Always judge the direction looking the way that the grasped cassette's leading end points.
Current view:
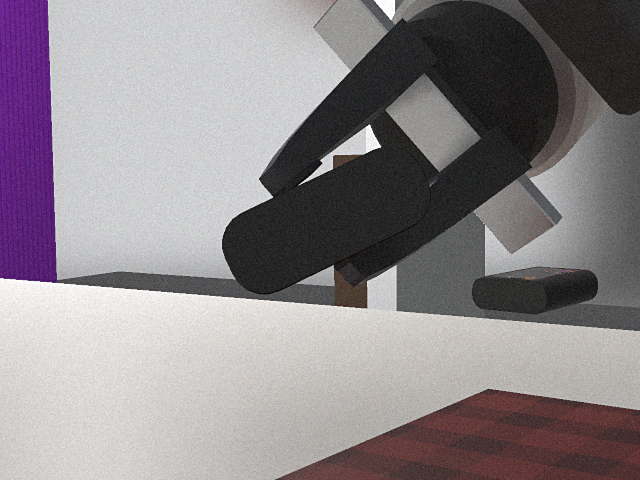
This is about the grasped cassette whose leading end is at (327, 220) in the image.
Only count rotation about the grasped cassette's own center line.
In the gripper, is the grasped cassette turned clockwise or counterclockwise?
Counterclockwise
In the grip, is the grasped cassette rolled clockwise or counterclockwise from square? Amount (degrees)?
16° counterclockwise
